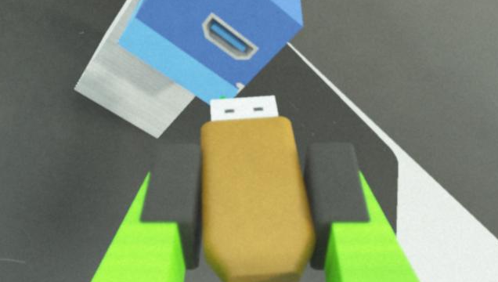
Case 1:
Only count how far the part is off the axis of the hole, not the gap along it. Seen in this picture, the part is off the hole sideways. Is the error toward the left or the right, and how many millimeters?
Toward the right, 5.4 mm
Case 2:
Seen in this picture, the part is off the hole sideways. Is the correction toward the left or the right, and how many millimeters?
Toward the left, 5.4 mm
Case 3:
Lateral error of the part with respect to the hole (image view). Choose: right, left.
Right
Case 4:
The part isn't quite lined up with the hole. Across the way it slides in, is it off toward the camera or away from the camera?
toward
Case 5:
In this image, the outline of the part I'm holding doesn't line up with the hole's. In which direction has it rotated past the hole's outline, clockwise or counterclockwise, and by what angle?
Counterclockwise, 40°.
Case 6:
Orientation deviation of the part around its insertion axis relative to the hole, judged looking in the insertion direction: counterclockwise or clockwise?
counterclockwise
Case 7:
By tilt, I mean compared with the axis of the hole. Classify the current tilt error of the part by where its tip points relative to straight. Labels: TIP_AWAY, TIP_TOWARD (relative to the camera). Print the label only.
TIP_TOWARD
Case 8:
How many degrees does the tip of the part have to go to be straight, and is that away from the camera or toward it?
4°, away from the camera
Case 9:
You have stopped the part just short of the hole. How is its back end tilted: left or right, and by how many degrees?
Right, 8°
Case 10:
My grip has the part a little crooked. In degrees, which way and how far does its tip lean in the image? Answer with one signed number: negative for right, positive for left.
8°
